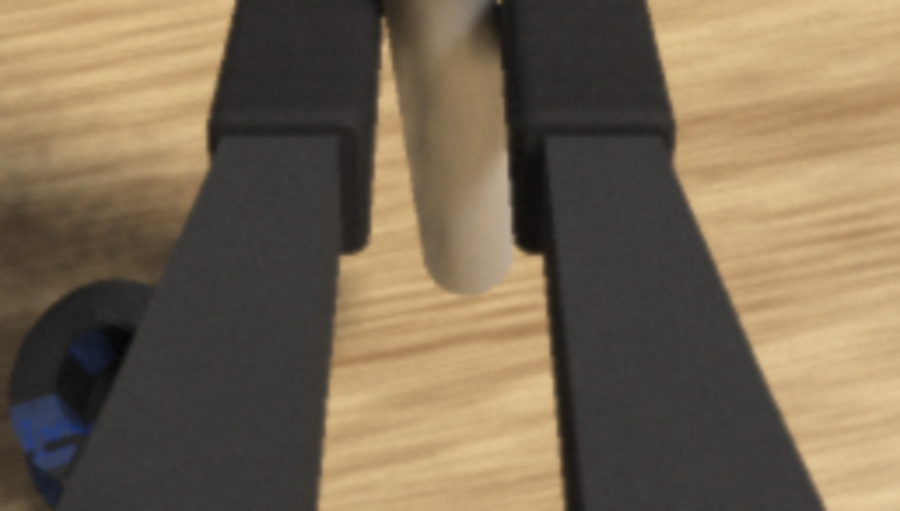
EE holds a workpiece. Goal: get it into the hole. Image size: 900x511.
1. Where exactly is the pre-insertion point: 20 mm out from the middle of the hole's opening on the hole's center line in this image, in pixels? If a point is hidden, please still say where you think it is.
(46, 309)
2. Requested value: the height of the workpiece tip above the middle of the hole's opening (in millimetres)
7.0 mm
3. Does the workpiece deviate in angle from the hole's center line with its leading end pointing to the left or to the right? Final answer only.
right
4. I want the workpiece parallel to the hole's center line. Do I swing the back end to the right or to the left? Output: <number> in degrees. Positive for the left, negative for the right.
-3
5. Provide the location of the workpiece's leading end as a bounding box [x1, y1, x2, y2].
[434, 221, 502, 289]
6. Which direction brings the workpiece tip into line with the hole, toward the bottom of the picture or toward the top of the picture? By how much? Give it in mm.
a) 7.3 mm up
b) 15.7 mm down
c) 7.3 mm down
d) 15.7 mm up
c
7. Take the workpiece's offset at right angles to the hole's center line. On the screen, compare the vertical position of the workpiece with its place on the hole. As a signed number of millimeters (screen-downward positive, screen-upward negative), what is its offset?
-7.3 mm
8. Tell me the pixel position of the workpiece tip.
(468, 254)
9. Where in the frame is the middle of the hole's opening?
(103, 376)
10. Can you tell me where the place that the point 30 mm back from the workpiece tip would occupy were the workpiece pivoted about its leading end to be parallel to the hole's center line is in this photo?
(476, 110)
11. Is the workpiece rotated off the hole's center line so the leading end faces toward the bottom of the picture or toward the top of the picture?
down
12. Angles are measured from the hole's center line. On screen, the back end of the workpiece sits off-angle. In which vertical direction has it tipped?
Up
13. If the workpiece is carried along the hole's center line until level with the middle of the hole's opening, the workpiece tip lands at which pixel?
(467, 280)
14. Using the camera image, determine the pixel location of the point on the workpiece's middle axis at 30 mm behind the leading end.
(446, 47)
